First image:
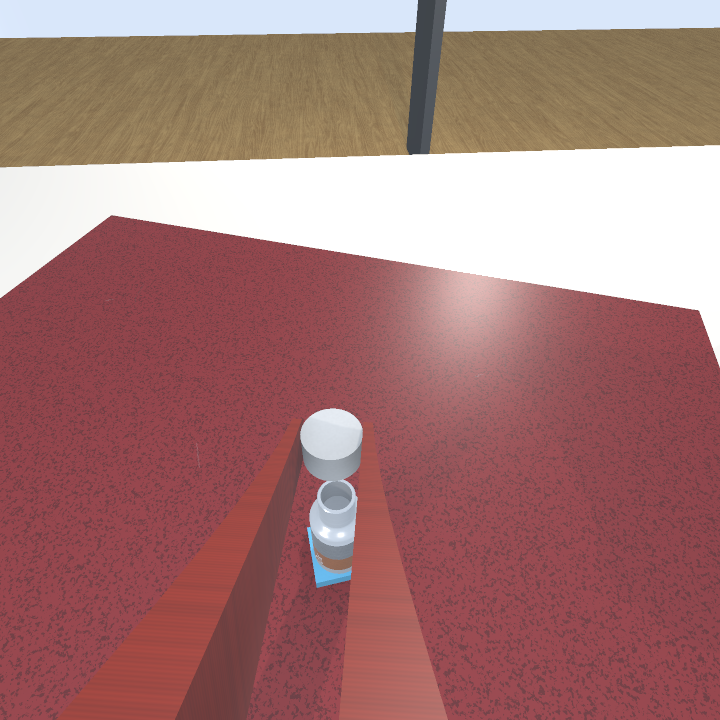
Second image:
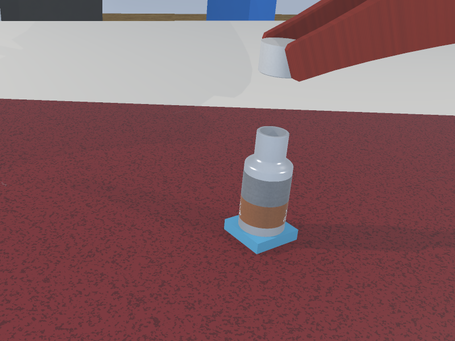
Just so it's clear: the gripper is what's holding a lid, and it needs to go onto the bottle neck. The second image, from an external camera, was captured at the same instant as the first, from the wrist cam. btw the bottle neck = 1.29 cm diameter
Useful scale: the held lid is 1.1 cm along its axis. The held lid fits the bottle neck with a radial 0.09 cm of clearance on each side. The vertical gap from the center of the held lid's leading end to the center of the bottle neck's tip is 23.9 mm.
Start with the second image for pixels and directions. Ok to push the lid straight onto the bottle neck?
Yes. It's lined up and straight, so push it straight on.
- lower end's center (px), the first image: x=332, y=455
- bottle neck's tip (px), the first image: x=336, y=495
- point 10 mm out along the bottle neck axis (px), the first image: x=335, y=479
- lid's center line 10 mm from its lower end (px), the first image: x=331, y=435
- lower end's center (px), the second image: x=281, y=72
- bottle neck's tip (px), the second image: x=273, y=131
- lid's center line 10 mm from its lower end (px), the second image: x=284, y=45
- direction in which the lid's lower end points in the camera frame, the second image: [-0.08, 0.91, 0.42]
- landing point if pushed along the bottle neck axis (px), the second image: x=273, y=131
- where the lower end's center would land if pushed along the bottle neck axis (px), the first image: x=335, y=495
